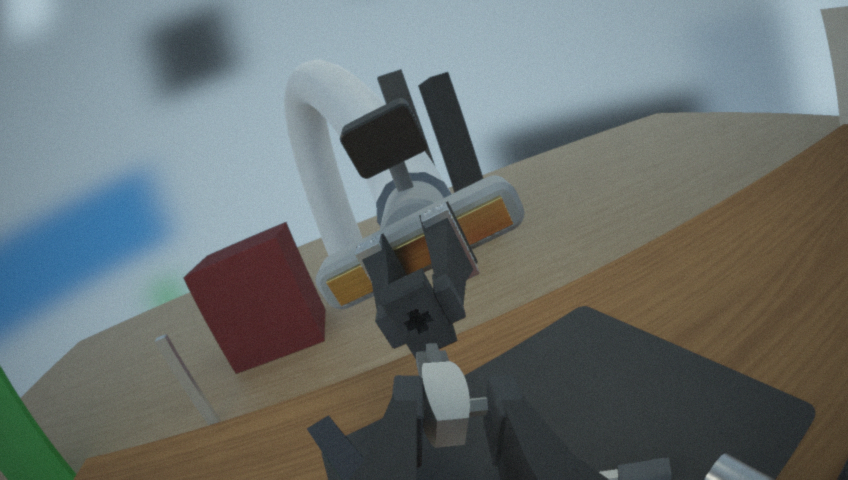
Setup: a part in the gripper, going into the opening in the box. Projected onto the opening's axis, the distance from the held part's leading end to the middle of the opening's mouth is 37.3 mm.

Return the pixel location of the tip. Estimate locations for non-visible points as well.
(430, 355)
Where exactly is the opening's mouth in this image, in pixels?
(418, 321)
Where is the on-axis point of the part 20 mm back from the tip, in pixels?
(440, 392)
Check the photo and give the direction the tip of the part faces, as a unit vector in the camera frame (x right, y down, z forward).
[-0.14, -0.35, 0.93]
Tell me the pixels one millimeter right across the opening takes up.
2.3
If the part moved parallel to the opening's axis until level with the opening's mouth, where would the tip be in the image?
(423, 306)
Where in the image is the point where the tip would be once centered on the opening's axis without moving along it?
(424, 372)
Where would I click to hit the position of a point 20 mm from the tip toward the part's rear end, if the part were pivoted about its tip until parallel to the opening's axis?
(436, 390)
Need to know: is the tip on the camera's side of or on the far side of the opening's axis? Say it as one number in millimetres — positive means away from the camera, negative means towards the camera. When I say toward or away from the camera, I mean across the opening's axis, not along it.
-7.2
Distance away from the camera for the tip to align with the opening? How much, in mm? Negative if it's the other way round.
7.2
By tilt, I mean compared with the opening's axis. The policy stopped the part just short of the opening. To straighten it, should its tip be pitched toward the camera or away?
Its tip should be pitched away from the camera.
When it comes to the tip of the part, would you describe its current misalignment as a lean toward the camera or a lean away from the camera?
Toward
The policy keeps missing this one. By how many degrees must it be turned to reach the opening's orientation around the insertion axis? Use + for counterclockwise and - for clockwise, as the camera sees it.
28°
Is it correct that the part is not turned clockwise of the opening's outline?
No
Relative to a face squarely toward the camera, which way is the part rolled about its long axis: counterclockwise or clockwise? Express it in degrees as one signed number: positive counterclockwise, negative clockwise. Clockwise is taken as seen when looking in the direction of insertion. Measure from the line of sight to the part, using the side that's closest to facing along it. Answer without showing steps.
-14
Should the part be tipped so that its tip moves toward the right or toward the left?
Its tip should move toward the right.
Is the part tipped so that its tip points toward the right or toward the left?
Its tip points toward the left.
